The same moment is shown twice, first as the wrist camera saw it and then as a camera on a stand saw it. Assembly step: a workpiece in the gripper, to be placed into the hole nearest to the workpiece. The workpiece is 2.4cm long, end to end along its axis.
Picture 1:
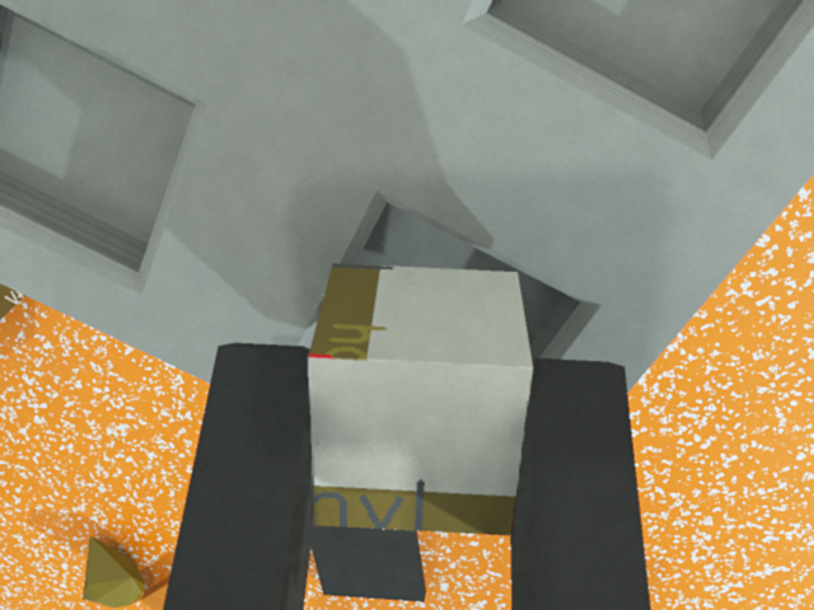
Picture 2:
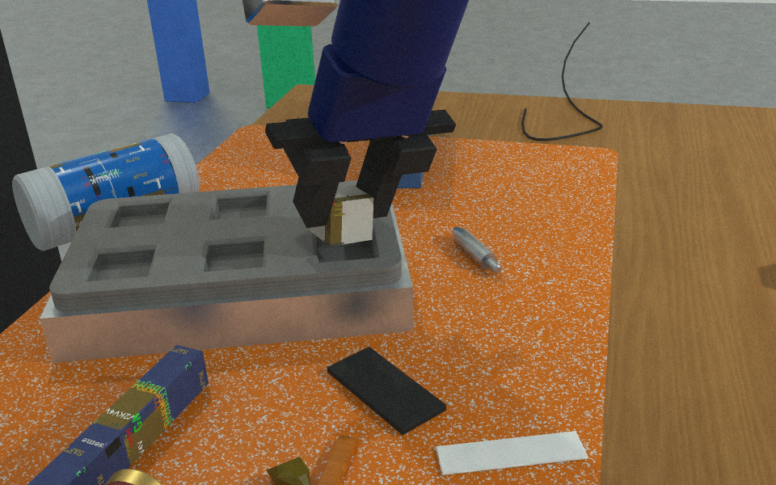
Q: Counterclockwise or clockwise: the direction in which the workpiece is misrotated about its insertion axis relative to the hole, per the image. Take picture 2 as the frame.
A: counterclockwise
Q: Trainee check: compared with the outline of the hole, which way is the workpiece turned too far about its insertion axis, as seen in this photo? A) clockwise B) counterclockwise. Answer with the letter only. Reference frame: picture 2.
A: B
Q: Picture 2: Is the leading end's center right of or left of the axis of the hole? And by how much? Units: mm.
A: 1.9 mm left
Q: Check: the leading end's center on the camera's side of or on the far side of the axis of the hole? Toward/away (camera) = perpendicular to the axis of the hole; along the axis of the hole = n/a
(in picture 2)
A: Far side
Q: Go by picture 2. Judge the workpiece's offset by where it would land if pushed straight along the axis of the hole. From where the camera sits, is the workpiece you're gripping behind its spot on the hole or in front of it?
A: Behind
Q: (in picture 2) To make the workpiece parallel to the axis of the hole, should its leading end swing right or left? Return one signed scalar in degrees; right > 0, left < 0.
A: 5
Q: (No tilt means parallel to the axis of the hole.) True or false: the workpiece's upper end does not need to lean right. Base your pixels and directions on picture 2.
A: true
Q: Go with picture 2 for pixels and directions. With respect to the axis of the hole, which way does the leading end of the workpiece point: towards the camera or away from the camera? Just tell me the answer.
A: Towards
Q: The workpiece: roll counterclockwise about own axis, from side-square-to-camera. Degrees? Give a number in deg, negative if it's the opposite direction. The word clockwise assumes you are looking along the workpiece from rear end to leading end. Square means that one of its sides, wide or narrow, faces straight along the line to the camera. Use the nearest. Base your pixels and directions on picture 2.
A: 27
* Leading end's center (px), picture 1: (421, 346)
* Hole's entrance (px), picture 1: (434, 337)
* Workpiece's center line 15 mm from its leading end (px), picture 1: (417, 408)
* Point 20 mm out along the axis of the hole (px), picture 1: (411, 426)
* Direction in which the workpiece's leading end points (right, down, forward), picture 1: [0.04, -0.48, 0.88]
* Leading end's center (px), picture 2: (340, 235)
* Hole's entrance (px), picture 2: (345, 244)
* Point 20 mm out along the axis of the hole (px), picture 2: (342, 211)
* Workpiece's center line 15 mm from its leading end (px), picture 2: (341, 208)
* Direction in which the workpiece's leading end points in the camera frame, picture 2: [-0.04, 0.93, 0.36]
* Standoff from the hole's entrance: 5.0 mm
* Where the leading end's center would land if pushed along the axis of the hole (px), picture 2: (341, 243)
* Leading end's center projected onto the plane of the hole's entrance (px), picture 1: (426, 326)
